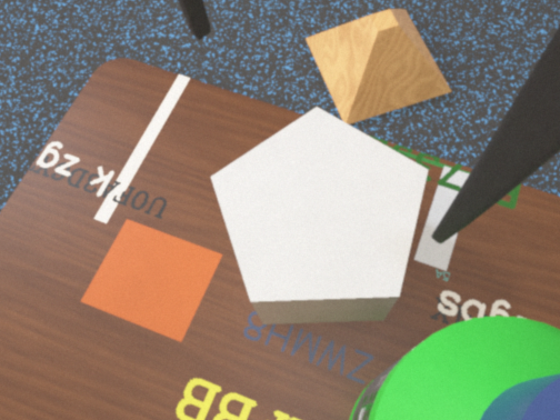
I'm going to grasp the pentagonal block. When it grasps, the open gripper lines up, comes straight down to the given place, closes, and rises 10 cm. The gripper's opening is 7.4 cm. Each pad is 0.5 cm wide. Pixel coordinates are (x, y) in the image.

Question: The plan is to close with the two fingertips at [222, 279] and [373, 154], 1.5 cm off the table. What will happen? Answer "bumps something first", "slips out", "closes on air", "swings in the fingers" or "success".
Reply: success
